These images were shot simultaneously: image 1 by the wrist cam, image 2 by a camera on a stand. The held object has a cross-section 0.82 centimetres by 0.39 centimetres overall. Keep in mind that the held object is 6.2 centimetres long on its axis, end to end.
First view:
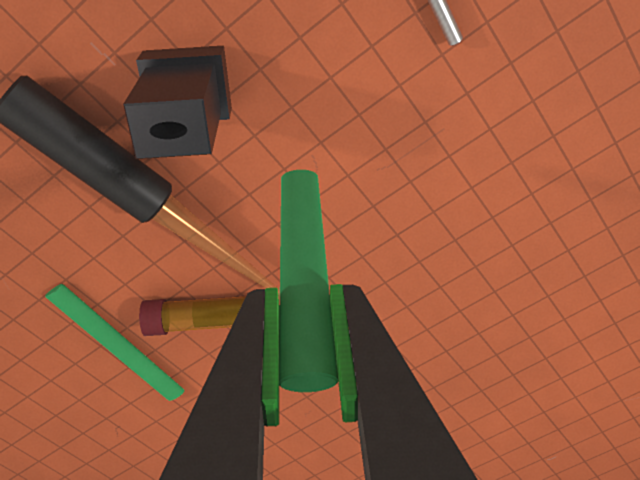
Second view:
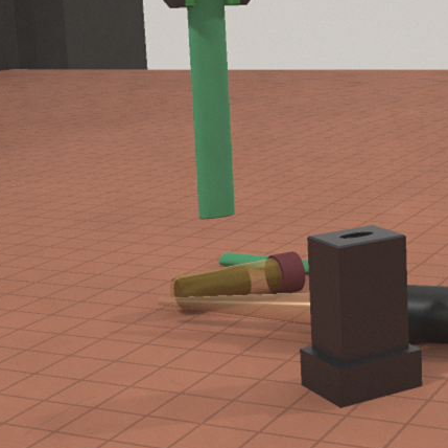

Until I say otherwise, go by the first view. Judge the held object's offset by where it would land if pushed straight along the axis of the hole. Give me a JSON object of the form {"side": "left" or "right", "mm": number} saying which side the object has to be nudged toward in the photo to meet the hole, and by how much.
{"side": "left", "mm": 30.2}
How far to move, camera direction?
2.6 mm toward the camera.
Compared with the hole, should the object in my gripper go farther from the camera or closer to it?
It should go closer to the camera.
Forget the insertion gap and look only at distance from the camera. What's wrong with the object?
Too far from the camera.
